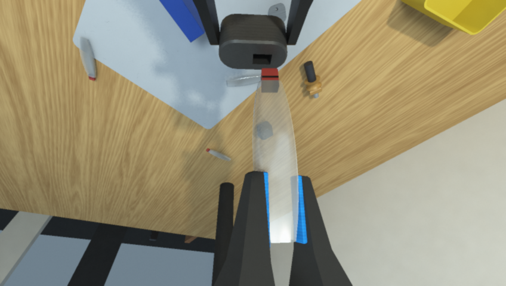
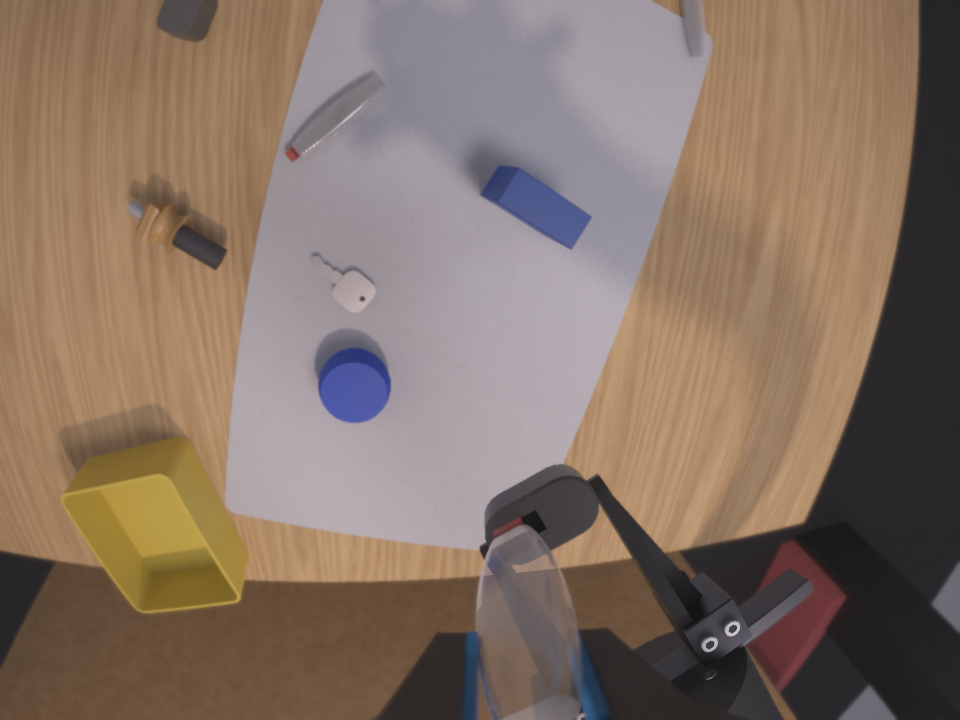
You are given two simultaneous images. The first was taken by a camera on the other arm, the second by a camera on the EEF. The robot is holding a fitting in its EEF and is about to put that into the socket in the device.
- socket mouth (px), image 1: (262, 59)
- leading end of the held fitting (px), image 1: (269, 71)
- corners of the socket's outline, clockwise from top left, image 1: (253, 53), (272, 54), (270, 64), (252, 64)
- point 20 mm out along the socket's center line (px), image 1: (262, 95)
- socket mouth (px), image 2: (526, 527)
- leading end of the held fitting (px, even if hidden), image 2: (511, 531)
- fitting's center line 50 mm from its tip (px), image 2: (525, 632)
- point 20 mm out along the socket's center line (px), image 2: (534, 554)
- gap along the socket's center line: 5 mm
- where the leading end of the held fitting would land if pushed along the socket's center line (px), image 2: (510, 525)
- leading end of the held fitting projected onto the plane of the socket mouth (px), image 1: (268, 63)

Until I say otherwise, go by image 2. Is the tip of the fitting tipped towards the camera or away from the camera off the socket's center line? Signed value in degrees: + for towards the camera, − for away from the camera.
1

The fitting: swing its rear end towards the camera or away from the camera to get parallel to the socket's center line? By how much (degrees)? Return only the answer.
towards, 1°

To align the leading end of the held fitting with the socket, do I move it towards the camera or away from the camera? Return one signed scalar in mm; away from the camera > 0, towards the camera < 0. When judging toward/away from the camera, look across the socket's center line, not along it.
1

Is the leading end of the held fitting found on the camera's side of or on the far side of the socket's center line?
camera's side

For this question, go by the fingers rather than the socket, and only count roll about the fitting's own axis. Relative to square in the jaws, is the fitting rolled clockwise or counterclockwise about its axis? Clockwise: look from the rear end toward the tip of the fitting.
counterclockwise

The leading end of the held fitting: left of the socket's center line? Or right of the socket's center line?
left

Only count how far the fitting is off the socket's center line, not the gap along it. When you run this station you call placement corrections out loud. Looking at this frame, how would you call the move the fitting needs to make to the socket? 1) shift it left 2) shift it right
2

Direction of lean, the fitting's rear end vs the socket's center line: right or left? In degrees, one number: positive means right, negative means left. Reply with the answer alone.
-1

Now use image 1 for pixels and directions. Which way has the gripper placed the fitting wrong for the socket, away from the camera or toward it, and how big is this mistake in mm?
Away from the camera, 3 mm.

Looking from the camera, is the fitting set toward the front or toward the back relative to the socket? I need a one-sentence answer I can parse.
It is set toward the back.

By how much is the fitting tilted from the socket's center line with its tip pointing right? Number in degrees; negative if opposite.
-1

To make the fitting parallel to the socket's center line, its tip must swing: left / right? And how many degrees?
right, 1°
